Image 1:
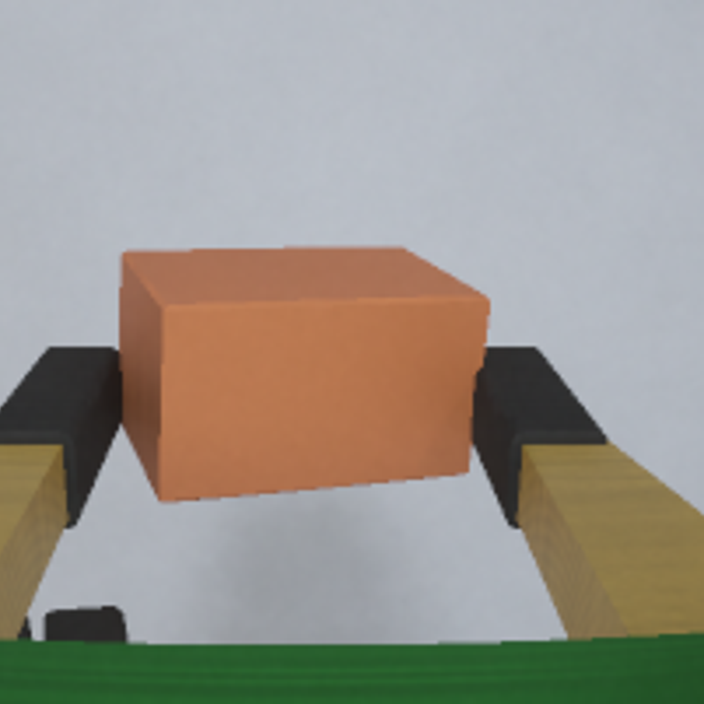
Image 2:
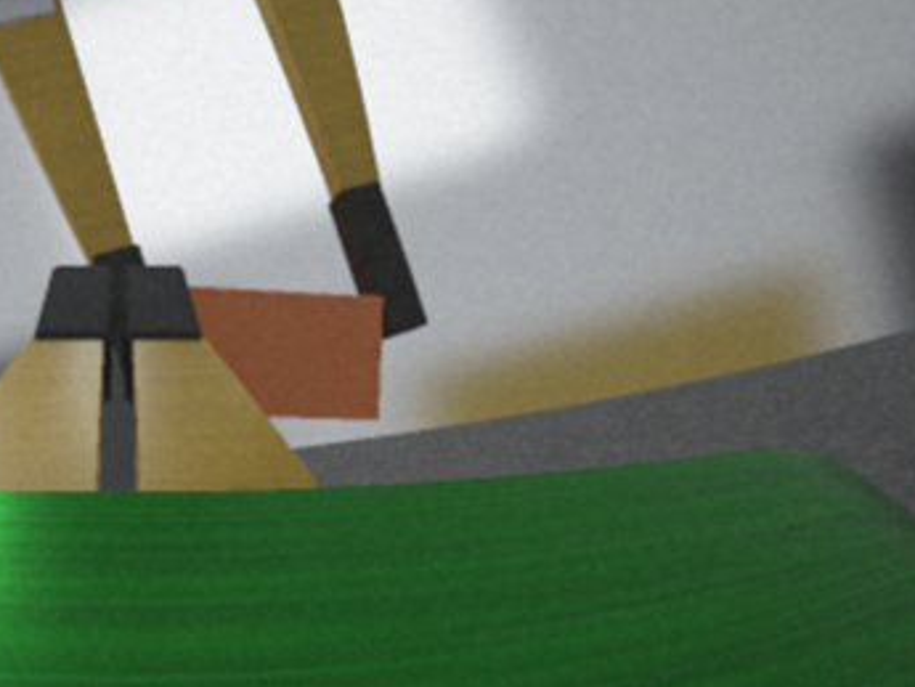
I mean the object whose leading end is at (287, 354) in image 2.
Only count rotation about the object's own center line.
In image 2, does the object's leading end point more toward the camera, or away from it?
Toward

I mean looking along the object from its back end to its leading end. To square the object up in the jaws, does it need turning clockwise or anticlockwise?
Clockwise

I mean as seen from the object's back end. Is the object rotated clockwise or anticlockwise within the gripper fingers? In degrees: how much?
Anticlockwise, 19 deg
